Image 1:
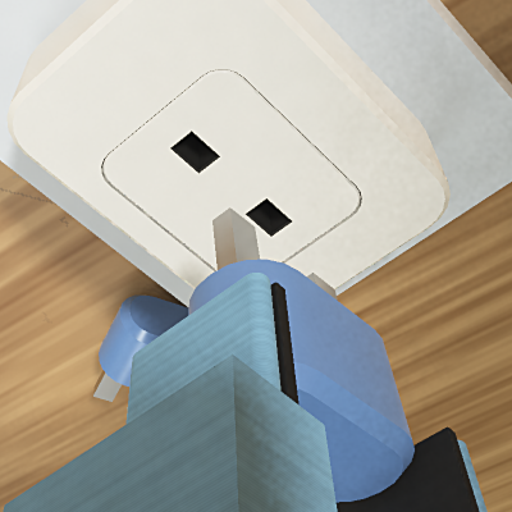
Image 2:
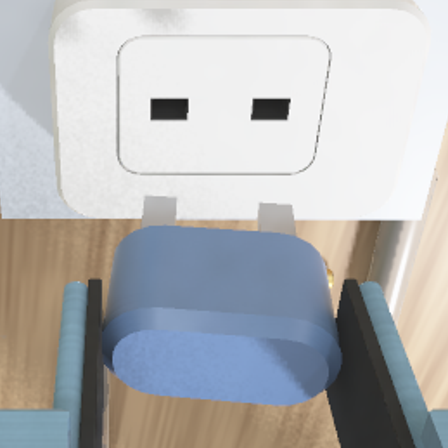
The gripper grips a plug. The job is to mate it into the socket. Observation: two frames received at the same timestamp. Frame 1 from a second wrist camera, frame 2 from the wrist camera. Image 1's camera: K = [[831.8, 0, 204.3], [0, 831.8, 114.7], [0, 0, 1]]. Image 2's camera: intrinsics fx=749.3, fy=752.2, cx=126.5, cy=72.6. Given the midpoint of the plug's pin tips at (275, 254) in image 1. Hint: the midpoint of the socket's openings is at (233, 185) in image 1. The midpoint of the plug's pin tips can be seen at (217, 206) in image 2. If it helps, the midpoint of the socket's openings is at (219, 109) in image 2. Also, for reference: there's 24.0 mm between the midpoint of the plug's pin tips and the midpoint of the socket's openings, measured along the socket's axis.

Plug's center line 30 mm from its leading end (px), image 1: (302, 401)
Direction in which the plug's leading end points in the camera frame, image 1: [-0.06, -0.57, 0.82]
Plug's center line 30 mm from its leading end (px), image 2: (218, 328)
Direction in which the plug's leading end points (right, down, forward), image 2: [0.10, -0.50, 0.86]
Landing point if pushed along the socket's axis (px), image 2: (205, 134)
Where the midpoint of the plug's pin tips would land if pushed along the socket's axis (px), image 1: (266, 175)
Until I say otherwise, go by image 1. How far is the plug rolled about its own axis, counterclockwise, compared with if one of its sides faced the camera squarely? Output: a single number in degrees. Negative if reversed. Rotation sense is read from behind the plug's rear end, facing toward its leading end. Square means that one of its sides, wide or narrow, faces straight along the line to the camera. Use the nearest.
33
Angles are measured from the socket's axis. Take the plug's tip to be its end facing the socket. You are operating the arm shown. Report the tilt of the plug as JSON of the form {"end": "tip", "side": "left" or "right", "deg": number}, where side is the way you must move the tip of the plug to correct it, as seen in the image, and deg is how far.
{"end": "tip", "side": "right", "deg": 3}
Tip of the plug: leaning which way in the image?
Left
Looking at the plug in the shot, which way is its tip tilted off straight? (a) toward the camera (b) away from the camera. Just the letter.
a
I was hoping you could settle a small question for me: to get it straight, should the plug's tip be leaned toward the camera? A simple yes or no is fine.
No
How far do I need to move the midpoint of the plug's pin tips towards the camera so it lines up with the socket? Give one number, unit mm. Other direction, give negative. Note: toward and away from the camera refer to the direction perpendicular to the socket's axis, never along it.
-1.9
